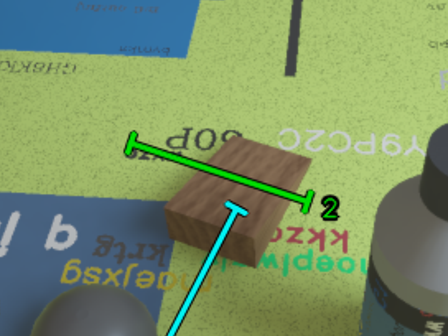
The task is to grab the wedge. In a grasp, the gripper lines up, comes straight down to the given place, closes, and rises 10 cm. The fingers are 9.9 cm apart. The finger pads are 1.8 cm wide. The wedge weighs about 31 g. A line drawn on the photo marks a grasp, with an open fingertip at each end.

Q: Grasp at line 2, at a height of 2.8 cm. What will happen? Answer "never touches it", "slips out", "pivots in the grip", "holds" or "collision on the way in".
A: never touches it
